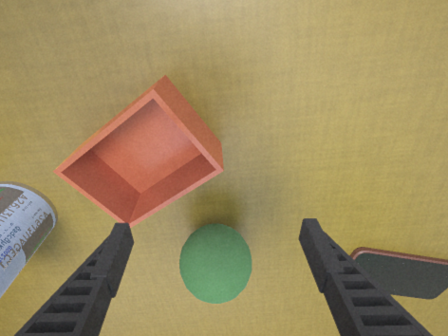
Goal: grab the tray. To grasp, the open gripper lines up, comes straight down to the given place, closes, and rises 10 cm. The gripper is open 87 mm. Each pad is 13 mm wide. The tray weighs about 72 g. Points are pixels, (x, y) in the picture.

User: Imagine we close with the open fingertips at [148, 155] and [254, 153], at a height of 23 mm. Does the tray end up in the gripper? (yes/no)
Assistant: yes
